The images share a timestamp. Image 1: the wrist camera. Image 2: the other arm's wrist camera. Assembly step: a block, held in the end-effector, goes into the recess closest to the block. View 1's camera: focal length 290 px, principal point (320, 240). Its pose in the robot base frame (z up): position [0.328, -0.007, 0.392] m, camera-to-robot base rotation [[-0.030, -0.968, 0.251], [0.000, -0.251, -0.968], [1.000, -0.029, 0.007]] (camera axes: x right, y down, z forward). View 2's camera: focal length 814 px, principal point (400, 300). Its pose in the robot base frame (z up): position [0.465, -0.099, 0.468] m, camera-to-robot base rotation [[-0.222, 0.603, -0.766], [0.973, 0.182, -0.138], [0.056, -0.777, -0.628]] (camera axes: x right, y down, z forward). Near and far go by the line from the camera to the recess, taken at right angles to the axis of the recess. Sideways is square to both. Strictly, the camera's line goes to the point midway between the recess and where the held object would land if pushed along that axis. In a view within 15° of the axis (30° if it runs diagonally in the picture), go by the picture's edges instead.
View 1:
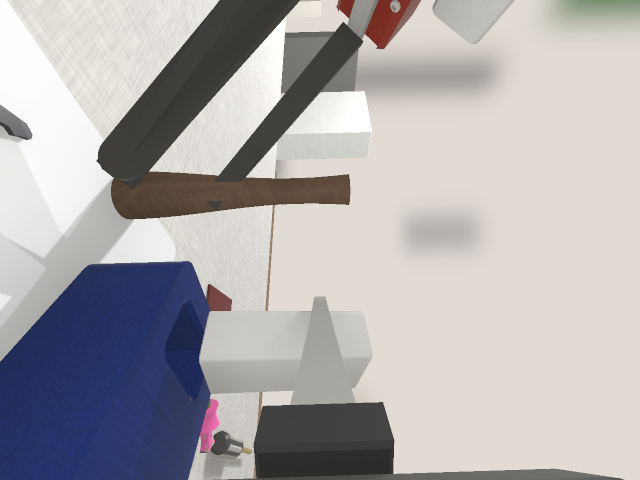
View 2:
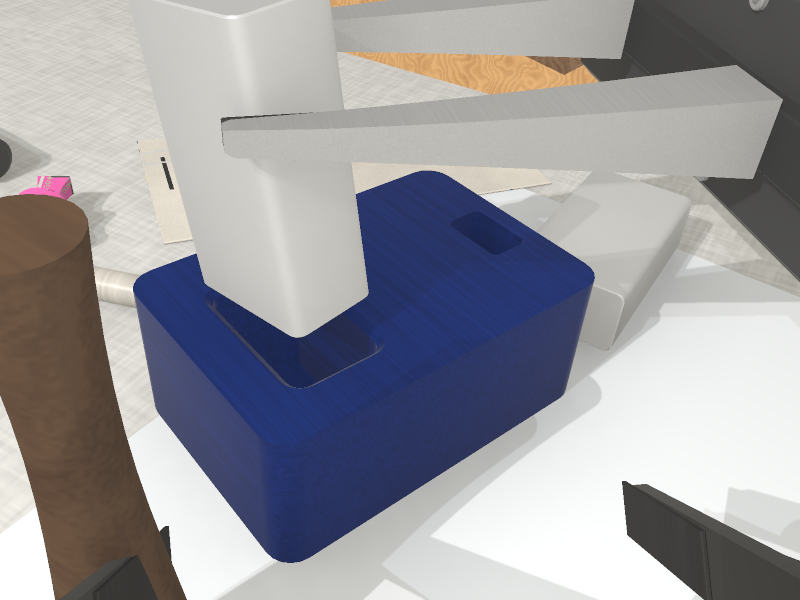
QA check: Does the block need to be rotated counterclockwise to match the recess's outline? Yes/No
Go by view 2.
No

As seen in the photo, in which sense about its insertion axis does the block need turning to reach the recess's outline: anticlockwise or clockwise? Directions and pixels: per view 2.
clockwise

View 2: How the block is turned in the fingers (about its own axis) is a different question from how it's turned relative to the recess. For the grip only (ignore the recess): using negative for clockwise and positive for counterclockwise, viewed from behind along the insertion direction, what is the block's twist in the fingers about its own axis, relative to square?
32.2°

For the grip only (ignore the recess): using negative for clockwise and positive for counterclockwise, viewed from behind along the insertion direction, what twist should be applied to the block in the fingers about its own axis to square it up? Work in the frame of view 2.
-32.2°

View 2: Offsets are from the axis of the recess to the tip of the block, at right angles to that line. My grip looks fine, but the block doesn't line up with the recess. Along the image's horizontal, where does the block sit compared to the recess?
To the left of it.

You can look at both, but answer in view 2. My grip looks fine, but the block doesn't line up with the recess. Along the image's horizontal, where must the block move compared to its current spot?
To the right of it.

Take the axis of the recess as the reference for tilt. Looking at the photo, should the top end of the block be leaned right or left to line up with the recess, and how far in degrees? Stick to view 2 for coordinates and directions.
Right, 7.6°

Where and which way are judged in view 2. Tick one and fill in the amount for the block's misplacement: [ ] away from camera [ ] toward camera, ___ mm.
Away from camera, 3 mm

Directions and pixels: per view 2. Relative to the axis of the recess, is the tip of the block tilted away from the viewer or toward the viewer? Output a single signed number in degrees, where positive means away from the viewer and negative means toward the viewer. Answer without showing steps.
-4.5

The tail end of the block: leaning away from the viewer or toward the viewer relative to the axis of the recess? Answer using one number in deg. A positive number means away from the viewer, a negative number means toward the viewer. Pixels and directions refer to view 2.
4.5
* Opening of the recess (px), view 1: (191, 350)
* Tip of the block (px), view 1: (210, 353)
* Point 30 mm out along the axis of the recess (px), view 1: (254, 348)
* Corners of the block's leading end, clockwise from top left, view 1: (209, 310), (218, 349), (210, 394), (198, 360)
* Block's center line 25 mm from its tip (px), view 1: (262, 352)
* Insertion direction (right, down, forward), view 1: [-1.00, 0.03, -0.01]
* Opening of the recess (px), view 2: (293, 318)
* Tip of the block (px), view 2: (284, 287)
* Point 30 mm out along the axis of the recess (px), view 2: (289, 221)
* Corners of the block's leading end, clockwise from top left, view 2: (202, 282), (273, 243), (371, 294), (298, 340)
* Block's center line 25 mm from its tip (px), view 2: (267, 201)
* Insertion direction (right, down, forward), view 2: [-0.06, 0.78, 0.63]
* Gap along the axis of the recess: 8 mm
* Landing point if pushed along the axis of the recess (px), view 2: (285, 312)
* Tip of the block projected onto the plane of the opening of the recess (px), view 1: (193, 354)
